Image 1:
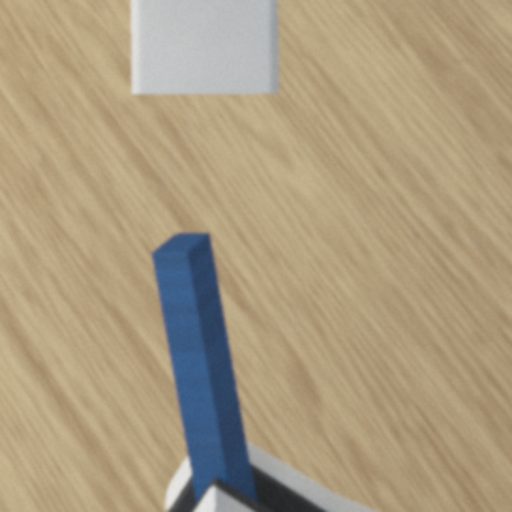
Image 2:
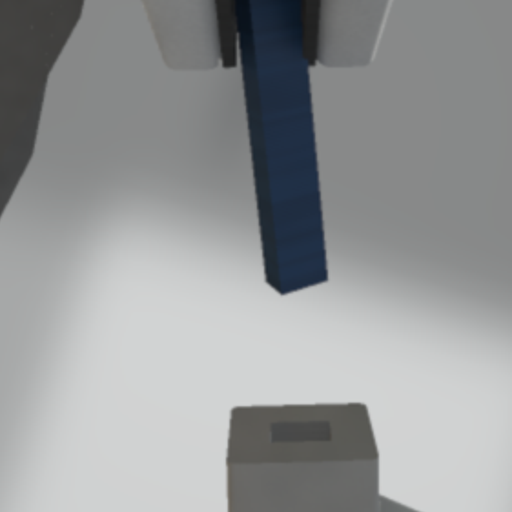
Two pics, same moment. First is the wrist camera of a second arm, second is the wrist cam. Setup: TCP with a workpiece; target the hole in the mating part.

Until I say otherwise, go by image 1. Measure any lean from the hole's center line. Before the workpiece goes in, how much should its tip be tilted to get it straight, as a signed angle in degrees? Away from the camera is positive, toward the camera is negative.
+5°
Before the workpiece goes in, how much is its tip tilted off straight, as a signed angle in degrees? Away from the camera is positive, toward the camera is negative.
-5°
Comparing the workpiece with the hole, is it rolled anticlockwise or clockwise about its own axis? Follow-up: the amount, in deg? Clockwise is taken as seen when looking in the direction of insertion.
25 degrees anticlockwise
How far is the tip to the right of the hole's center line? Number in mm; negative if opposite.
-3.8
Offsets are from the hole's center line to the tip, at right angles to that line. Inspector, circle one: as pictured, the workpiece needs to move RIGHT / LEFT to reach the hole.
Right
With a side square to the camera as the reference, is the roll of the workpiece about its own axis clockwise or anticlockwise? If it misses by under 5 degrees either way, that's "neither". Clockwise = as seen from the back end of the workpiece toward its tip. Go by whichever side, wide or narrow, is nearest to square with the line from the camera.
anticlockwise
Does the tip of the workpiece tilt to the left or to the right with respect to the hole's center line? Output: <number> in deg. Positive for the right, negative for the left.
-9
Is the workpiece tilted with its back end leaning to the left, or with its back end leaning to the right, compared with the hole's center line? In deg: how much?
9 degrees right
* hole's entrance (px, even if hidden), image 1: x=205, y=87
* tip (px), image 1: x=180, y=242
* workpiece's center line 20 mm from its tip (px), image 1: x=203, y=368
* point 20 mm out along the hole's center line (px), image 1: x=206, y=220
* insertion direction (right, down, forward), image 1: [-0.01, -1.00, -0.01]
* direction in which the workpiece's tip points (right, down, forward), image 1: [-0.17, -0.98, -0.09]
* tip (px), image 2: x=296, y=281
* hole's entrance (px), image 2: x=300, y=431
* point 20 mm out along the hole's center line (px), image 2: x=298, y=308
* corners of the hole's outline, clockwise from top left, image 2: x=270, y=422, x=329, y=420, x=332, y=440, x=270, y=442
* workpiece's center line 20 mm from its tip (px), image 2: x=284, y=163
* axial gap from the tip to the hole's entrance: 23.2 mm
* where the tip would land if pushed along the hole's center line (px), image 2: x=299, y=420
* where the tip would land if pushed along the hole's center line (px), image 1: x=179, y=87
